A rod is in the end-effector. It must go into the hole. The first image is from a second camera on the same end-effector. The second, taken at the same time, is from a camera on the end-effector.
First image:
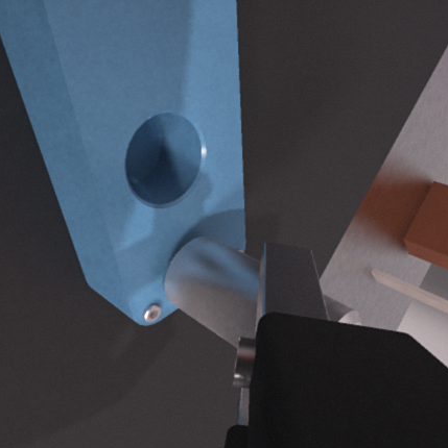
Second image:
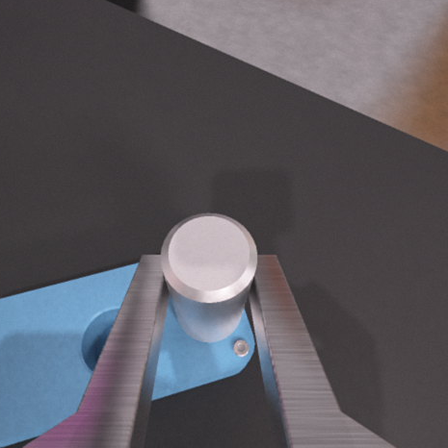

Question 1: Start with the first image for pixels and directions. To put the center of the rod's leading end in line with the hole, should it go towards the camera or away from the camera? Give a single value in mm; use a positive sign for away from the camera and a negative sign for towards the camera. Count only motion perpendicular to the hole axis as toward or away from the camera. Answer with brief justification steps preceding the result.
The first image: tip at (191, 269), hole at (169, 161)
The second image: tip at (209, 310), hole at (114, 341)
Let g be the gap along the axis, d the offset away from the first image's camera, and s the offset downward in the first image
s ≈ 23.1 mm
In the first image it looks 16.4 mm out along the axis: 0.66 g + 0.74 d - 0.13 s = 16.4
In the second image it looks -27.3 mm across the axis (down is positive): -0.99 d - 0.11 s = -27.3
Solving: g = 1.4 mm, d = 25.0 mm
So: -25.0

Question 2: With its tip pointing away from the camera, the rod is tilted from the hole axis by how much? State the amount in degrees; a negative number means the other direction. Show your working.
Tip at (191, 269)
20 mm back along its center line: (241, 298)
If it were straight, that would be at (241, 298)
The difference has a component of 0.0 px away from the camera
At about 1.96 px/mm, that's 0.0 / 1.96 = 0.0 mm
Its back end leans asin(0.0 / 20) = 0° that way
So: 0

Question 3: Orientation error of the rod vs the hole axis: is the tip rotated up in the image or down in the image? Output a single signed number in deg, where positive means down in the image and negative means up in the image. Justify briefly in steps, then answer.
Tip at (191, 269)
20 mm back along its center line: (241, 298)
If it were straight, that would be at (241, 298)
The difference has a component of 0.0 px up in the image
At about 3.71 px/mm, that's 0.0 / 3.71 = 0.0 mm
Its back end leans asin(0.0 / 20) = 0° that way
So: 0
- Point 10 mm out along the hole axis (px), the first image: (196, 172)
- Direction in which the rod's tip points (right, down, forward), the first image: [-0.78, -0.38, 0.51]
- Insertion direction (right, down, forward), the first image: [-0.78, -0.38, 0.51]
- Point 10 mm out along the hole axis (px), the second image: (107, 335)
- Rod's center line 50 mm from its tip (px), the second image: (209, 254)
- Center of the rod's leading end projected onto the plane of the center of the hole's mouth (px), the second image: (209, 311)
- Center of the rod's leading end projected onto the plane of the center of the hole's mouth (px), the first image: (188, 267)
